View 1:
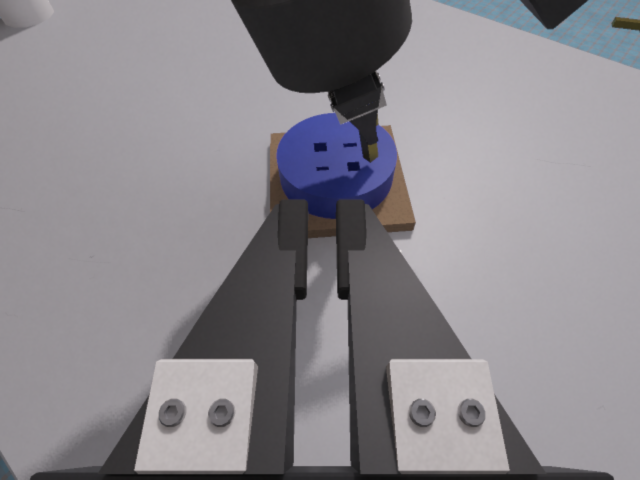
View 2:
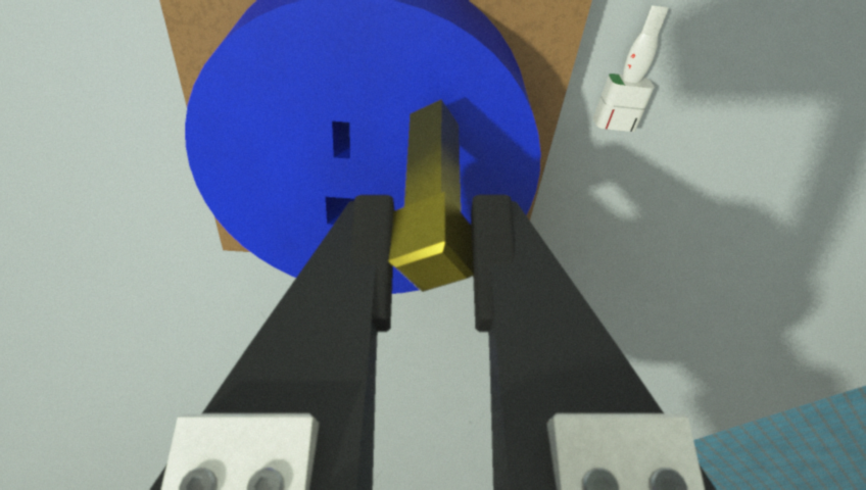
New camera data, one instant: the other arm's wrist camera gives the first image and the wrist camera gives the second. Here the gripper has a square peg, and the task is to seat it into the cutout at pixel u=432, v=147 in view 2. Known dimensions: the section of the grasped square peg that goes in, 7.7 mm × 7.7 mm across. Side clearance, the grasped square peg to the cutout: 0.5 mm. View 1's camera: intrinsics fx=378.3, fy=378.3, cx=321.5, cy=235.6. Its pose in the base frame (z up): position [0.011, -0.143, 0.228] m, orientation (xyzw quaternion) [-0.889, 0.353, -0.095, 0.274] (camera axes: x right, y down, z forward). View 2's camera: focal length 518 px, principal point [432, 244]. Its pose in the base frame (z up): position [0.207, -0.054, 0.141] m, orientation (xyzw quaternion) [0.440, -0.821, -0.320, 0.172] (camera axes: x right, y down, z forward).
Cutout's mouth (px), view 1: [353, 166]
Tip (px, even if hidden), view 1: [370, 157]
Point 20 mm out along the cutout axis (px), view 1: [354, 144]
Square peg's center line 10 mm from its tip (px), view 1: [369, 147]
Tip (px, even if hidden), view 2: [434, 117]
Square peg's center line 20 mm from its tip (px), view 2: [433, 185]
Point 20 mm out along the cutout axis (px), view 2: [431, 198]
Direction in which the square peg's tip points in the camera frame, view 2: [0.01, -0.79, 0.61]
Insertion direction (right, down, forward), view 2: [0.00, -0.68, 0.74]
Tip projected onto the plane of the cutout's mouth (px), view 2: [434, 102]
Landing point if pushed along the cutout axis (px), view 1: [370, 164]
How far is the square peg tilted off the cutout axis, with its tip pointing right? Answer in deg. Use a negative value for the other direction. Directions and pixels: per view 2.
1
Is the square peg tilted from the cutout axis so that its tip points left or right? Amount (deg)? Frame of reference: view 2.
1° right
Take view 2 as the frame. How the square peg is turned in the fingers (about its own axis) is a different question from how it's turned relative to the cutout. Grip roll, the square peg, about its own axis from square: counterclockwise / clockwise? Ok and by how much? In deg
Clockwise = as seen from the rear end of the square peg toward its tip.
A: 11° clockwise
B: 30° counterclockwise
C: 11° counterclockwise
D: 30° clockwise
B
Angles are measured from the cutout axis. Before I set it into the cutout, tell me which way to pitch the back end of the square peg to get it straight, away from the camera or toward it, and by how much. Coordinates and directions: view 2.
Toward the camera by 10°
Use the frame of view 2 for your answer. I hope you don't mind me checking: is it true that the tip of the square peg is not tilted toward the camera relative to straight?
No
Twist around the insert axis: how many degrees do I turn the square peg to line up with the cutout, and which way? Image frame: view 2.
35°, clockwise
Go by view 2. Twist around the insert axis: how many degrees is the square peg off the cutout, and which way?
35°, counterclockwise
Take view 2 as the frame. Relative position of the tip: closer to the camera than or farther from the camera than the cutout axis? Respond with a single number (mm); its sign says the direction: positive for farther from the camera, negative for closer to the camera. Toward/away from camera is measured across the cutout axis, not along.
-12
